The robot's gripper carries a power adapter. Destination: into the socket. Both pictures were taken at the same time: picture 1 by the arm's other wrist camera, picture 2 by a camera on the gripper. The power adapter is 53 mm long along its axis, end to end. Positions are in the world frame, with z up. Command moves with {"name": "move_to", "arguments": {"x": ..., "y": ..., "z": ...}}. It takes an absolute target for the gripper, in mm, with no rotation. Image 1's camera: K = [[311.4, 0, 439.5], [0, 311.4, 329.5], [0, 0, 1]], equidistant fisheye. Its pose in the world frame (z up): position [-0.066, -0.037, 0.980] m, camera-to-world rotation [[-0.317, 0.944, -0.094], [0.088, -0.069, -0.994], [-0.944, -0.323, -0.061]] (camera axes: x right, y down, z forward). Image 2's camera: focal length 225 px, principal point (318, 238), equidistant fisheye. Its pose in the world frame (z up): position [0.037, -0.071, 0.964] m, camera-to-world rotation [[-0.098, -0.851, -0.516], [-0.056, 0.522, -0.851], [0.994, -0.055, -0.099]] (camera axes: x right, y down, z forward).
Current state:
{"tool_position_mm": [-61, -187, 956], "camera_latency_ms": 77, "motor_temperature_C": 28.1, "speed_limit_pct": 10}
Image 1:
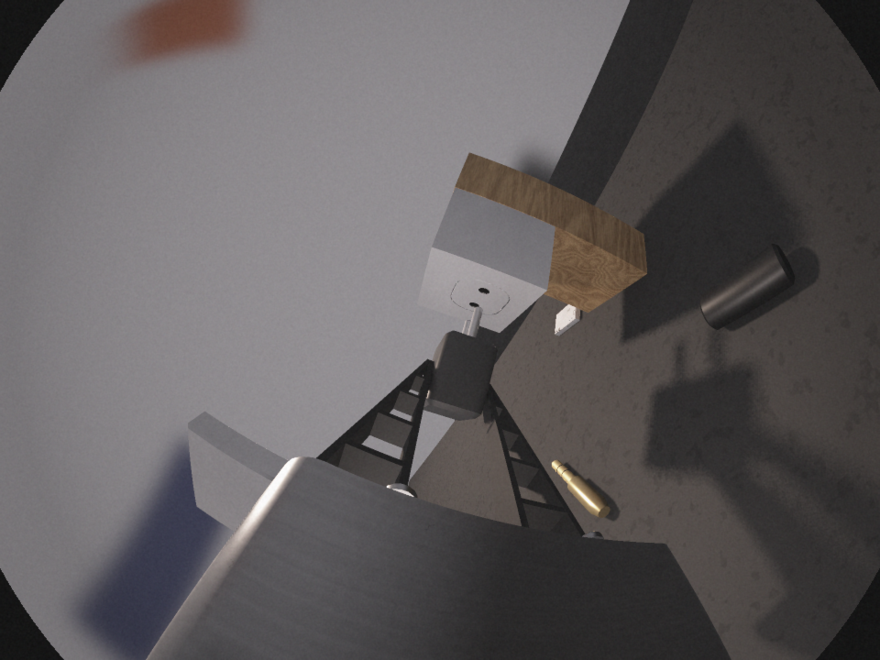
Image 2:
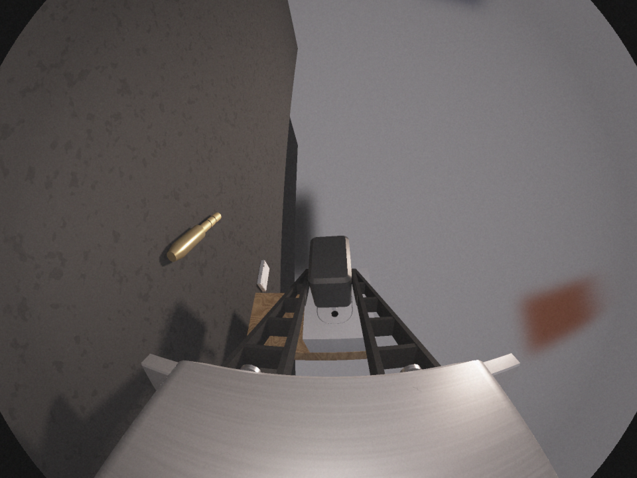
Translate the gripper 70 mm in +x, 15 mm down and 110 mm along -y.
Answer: {"name": "move_to", "arguments": {"x": 9, "y": -297, "z": 941}}
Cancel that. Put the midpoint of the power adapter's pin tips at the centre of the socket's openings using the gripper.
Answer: {"name": "move_to", "arguments": {"x": -71, "y": -190, "z": 956}}
